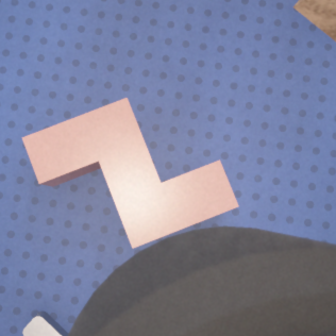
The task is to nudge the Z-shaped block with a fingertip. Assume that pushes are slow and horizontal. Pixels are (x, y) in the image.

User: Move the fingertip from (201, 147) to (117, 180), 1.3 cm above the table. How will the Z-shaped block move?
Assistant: It slides along with almost no turn.
